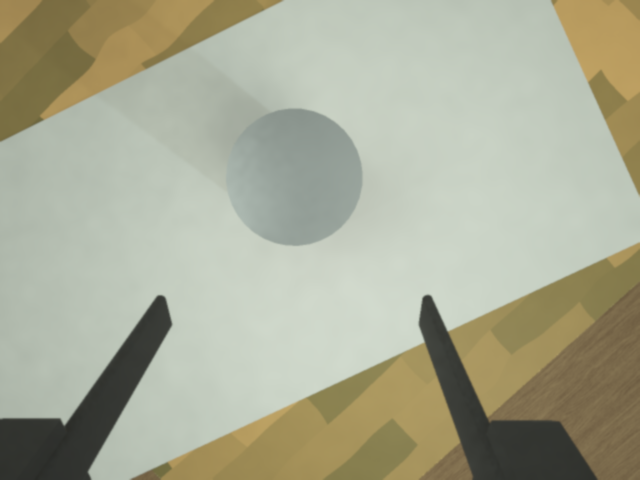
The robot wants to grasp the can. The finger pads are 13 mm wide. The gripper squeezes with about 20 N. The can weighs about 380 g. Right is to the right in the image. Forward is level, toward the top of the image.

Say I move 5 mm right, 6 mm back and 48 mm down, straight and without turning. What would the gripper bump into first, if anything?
Nothing

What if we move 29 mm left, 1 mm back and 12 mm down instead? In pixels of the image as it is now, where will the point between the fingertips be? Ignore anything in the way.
(217, 304)

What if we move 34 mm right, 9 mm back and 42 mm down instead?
(377, 308)

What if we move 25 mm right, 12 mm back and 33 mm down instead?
(359, 320)

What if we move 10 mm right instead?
(324, 310)

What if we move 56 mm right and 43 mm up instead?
(549, 358)

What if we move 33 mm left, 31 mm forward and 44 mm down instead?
(229, 218)

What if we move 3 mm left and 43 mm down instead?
(295, 287)

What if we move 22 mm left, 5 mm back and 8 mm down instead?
(233, 318)
